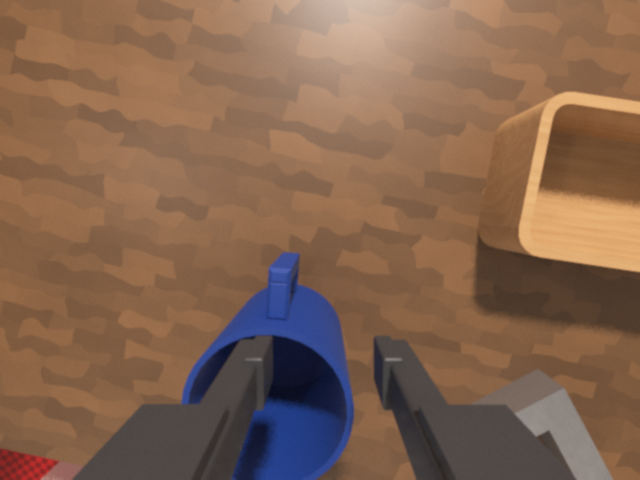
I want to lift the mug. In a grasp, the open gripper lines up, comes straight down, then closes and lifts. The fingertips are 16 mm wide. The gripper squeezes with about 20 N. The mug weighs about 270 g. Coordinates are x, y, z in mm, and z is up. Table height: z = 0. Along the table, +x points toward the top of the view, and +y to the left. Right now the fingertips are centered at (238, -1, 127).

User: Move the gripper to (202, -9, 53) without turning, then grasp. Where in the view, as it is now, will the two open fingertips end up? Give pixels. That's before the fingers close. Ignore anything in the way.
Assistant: (303, 358) and (367, 358)

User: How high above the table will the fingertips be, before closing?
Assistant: 53 mm

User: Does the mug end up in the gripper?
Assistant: Yes

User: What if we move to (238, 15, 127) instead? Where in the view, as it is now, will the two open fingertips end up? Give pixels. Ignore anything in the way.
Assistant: (235, 356) and (335, 356)

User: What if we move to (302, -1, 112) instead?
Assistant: (276, 200) and (370, 200)

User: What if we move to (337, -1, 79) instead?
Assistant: (284, 135) and (361, 134)
